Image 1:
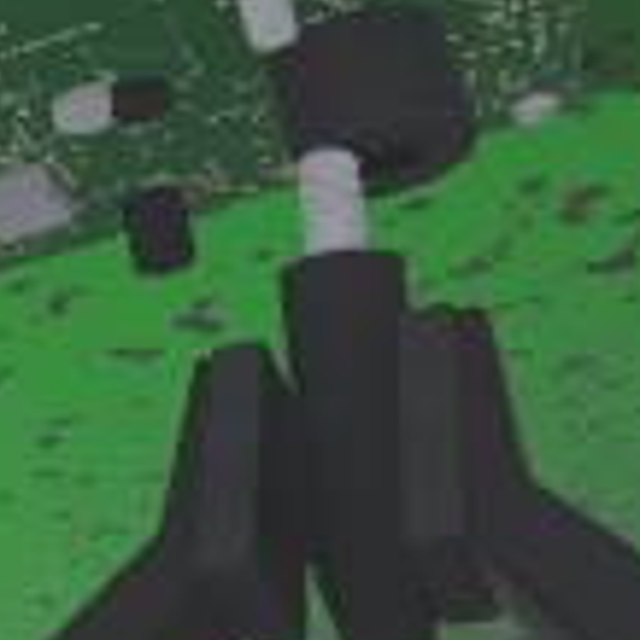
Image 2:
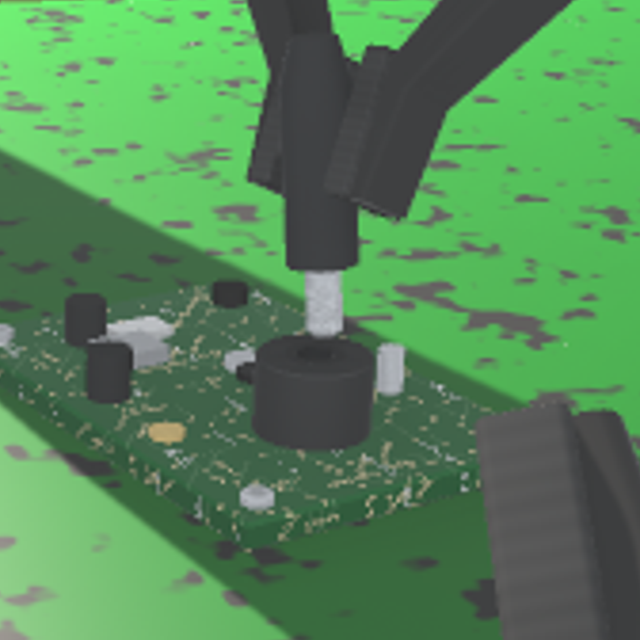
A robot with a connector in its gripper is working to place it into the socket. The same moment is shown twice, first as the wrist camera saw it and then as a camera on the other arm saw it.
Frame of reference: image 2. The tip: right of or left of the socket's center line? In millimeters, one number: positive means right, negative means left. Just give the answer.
1.3
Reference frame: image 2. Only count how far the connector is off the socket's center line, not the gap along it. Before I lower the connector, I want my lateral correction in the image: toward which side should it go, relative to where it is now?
The left.
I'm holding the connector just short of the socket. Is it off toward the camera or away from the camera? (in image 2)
It's off away from the camera.
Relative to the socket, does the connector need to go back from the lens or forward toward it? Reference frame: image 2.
Forward toward the lens, 7.9 mm.
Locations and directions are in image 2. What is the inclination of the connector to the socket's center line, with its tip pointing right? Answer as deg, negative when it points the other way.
5
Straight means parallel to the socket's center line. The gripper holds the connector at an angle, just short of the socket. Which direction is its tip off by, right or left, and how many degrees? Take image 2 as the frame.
Right, 5 degrees
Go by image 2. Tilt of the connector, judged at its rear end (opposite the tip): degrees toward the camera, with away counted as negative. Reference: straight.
-5°
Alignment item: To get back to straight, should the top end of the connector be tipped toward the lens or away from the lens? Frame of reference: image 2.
The top end should be tipped 5° toward the lens.
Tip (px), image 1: [325, 155]
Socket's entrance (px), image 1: [388, 161]
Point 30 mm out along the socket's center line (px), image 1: [473, 462]
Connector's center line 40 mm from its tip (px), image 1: [384, 597]
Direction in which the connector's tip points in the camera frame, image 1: [-0.13, -0.96, 0.25]
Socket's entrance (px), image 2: [315, 354]
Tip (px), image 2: [325, 333]
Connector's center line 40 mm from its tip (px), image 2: [315, 70]
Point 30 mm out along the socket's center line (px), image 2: [325, 159]
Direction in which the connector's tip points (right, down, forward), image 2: [0.06, 0.93, 0.35]
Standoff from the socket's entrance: 0.4 mm
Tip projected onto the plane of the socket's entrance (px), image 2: [325, 336]
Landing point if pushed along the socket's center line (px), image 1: [324, 152]
